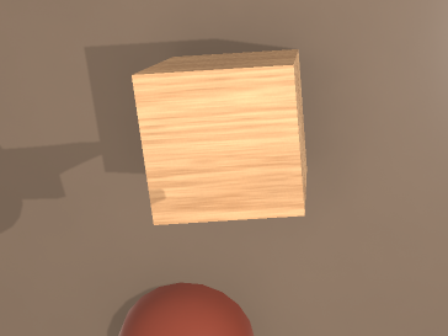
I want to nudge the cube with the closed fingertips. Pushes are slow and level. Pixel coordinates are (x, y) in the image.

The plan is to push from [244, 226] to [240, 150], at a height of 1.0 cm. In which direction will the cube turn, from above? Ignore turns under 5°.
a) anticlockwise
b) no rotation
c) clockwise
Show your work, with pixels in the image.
In the image, it goes mostly up.
The center of mass is at [232, 129]. Projected to the push's height, it's at [238, 118].
The push's line passes through the center of mass.
Pushing up, through the center of mass, slides it with almost no turn.
Answer: b
